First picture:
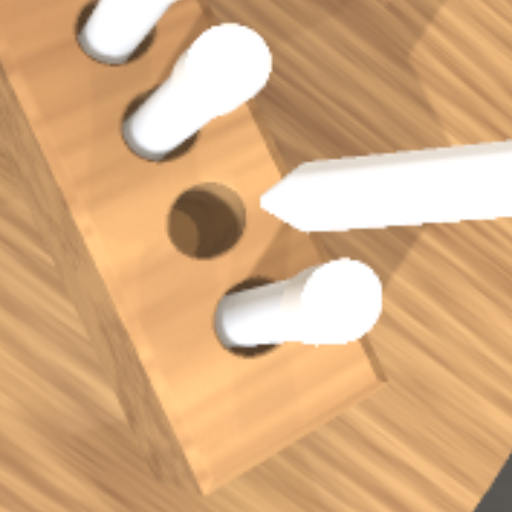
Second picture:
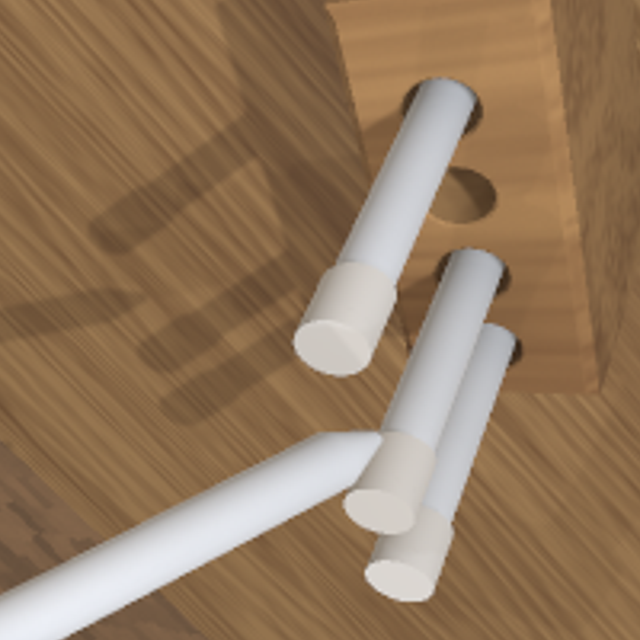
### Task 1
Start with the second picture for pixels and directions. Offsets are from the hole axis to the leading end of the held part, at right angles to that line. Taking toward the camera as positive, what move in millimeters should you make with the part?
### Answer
-2 mm

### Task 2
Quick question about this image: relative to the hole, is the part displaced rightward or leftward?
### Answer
It's displaced rightward.

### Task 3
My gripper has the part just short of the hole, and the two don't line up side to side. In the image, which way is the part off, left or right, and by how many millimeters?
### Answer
Right, 3 mm

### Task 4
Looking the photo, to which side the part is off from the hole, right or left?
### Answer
Right

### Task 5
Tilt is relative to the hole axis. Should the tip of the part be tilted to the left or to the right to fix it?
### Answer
The tip should be tilted to the left.

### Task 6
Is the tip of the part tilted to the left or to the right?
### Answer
The tip is tilted to the right.

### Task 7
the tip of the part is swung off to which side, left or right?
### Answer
right
